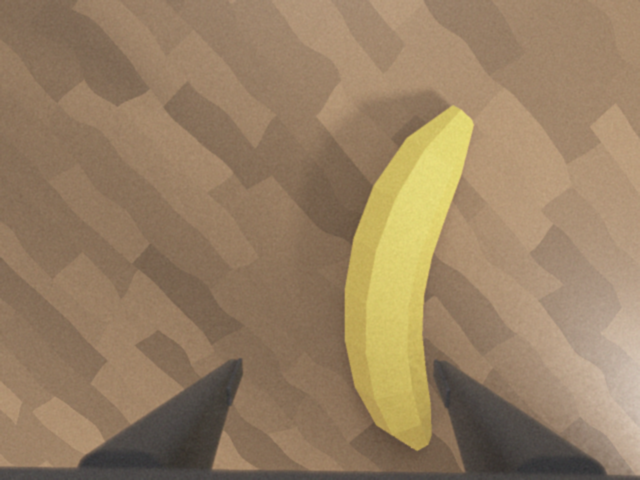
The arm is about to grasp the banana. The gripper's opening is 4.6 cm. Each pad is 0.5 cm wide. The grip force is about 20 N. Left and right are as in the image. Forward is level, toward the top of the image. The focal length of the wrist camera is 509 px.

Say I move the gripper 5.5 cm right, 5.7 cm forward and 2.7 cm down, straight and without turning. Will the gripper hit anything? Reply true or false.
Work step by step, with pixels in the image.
Path of the gripper's tip: [337, 367] to [548, 125]
Height above the table: 7.9 cm to 5.2 cm
Nothing is in the way.
Answer: false
